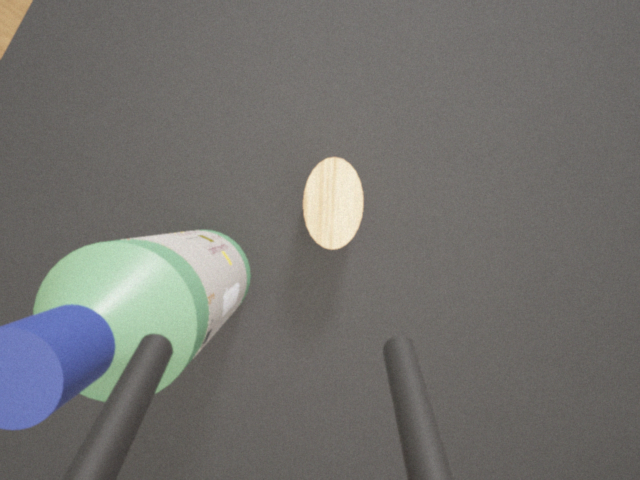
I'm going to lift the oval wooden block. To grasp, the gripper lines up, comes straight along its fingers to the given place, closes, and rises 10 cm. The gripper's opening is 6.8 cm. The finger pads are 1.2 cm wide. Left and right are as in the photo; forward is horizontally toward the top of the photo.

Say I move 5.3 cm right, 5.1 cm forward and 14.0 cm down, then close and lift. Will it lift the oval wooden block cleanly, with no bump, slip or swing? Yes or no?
No

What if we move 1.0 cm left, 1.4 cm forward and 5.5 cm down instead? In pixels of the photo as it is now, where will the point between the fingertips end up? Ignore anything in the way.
(268, 276)

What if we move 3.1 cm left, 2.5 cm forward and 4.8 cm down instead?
(219, 252)
